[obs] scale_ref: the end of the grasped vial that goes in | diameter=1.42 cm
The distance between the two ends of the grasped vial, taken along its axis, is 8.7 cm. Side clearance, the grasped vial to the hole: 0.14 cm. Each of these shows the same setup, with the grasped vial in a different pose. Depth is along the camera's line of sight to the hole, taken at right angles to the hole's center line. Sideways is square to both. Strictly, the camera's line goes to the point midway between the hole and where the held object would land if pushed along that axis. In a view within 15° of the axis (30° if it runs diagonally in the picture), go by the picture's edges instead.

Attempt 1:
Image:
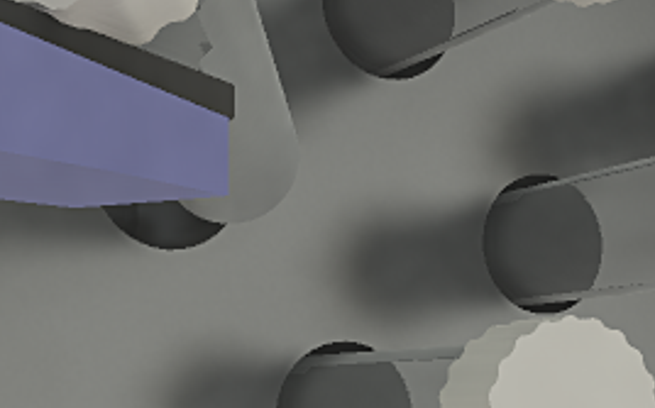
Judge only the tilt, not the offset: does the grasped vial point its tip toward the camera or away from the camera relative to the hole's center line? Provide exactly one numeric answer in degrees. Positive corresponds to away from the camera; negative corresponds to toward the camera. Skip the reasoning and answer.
23
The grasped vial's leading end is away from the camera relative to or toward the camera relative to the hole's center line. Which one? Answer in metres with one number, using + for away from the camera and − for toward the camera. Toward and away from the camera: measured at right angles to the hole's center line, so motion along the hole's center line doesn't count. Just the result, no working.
0.0030
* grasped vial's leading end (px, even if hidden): (230, 155)
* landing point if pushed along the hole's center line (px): (197, 169)
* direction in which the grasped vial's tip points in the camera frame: [-0.03, 0.00, 1.00]

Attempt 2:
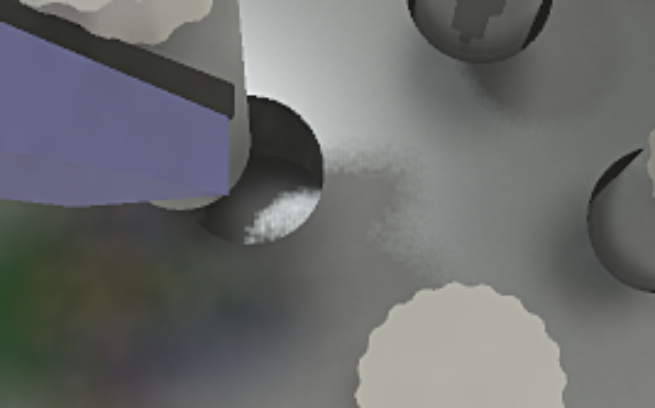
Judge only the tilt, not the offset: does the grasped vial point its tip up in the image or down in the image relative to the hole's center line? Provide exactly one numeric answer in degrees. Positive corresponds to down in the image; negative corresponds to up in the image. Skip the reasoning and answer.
-1
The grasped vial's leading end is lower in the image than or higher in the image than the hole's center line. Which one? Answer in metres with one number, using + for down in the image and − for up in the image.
0.0002
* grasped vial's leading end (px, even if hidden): (180, 141)
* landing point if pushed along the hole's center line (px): (198, 171)
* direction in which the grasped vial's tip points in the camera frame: [-0.10, -0.02, 0.99]

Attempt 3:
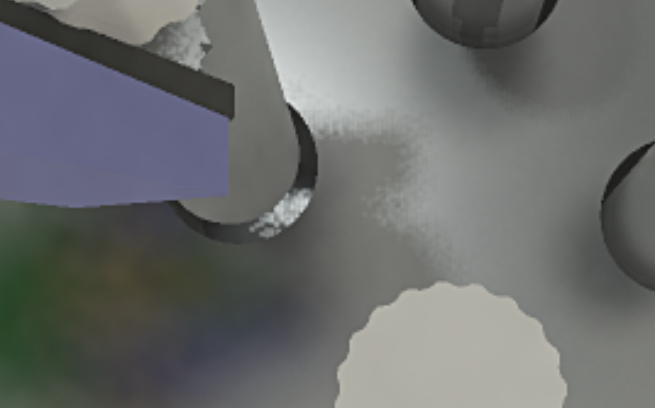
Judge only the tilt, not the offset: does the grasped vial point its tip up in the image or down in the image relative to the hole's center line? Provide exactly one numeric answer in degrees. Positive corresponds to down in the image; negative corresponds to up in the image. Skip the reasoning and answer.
0
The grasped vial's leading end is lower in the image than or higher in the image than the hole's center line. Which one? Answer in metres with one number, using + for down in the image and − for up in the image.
0.0002
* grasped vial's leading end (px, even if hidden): (230, 155)
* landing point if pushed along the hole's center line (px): (236, 166)
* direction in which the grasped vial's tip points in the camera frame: [-0.03, 0.00, 1.00]

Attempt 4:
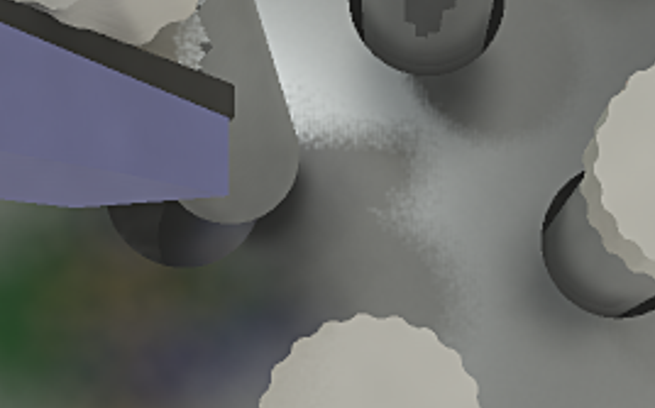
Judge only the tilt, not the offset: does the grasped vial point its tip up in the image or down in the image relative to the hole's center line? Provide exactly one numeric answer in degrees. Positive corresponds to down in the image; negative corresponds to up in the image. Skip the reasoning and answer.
0
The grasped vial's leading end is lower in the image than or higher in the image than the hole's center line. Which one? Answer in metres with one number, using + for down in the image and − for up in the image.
-0.0020
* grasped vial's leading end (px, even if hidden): (230, 155)
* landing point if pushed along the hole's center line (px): (238, 170)
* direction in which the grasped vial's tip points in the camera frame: [-0.03, 0.00, 1.00]

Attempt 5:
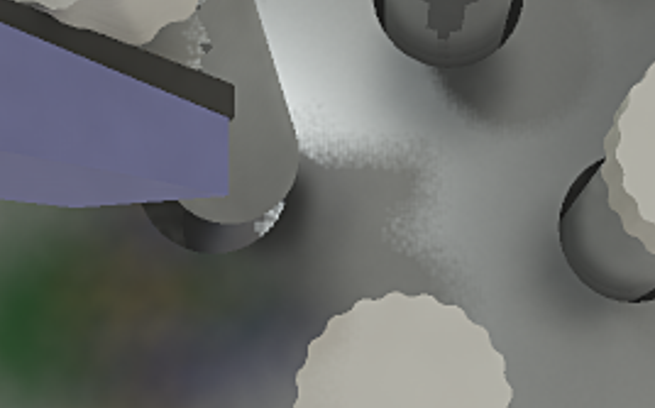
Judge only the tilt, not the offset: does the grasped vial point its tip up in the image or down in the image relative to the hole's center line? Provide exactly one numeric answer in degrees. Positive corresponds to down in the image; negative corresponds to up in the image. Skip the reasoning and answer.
0
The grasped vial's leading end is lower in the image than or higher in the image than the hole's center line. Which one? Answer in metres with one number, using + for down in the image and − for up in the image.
0.0002
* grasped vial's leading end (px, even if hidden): (230, 155)
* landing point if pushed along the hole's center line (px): (243, 179)
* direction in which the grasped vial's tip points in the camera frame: [-0.03, 0.00, 1.00]

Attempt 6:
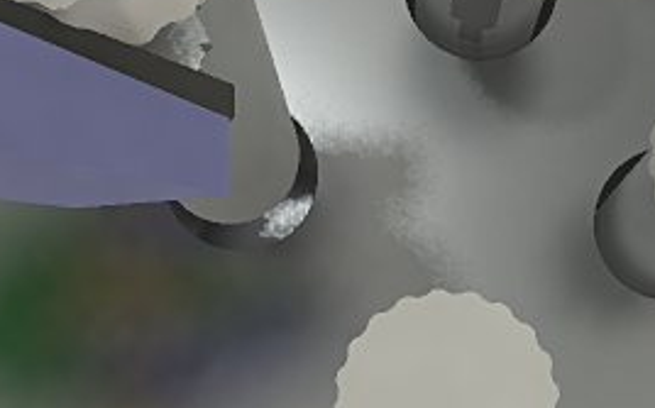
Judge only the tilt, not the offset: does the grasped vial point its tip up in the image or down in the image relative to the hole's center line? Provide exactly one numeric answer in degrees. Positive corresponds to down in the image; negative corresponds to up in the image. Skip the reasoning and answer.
0
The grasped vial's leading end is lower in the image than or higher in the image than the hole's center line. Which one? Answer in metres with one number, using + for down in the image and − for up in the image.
0.0000
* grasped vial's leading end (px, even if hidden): (230, 155)
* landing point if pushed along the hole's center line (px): (240, 172)
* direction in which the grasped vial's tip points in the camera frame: [-0.03, 0.00, 1.00]
